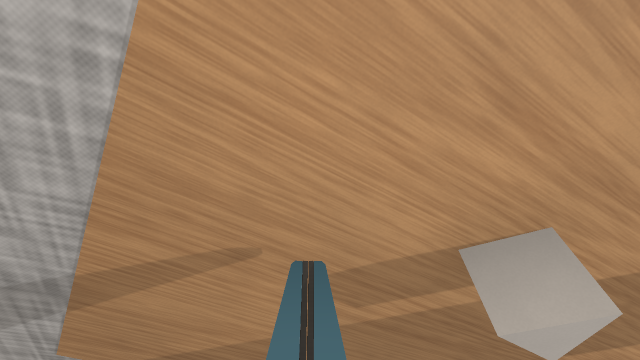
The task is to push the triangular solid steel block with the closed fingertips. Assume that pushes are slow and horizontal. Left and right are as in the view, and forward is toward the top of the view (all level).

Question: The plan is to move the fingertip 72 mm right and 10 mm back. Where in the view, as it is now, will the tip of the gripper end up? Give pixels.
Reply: (505, 278)

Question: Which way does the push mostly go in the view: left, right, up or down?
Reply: right

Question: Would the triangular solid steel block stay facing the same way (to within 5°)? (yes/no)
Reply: yes

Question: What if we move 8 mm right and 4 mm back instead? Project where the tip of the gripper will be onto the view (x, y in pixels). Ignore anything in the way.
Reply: (332, 270)

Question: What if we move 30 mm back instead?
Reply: (310, 308)
